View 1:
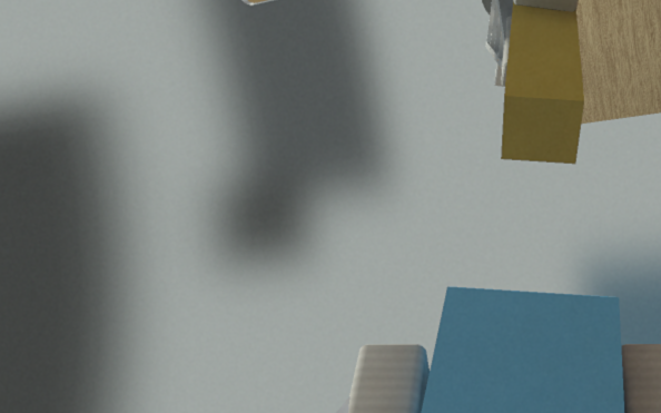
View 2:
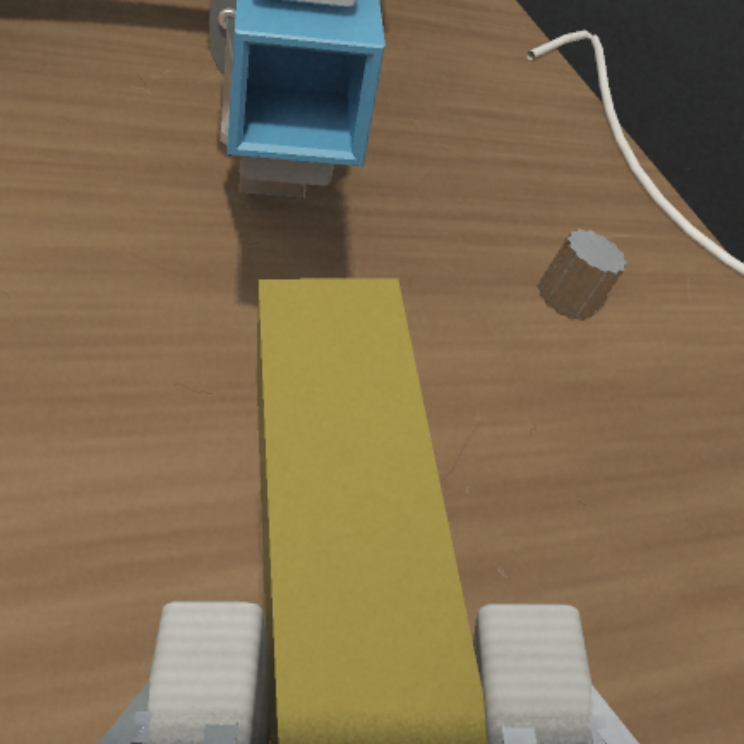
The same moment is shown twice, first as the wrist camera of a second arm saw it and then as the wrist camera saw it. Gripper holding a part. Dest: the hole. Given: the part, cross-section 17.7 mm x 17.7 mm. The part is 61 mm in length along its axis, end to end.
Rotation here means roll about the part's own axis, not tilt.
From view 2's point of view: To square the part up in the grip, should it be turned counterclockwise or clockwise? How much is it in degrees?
counterclockwise, 5°
